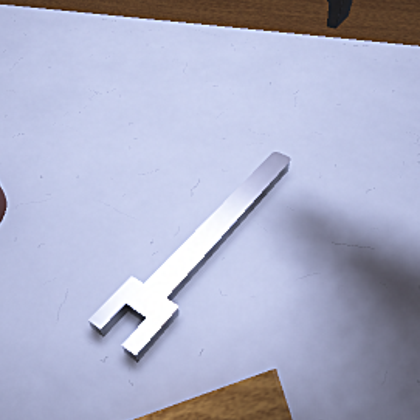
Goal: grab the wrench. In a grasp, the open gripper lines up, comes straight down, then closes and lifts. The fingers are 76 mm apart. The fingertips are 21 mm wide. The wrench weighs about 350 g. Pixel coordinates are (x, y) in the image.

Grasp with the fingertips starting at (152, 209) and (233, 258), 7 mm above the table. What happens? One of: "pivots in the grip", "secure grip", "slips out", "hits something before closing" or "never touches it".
secure grip
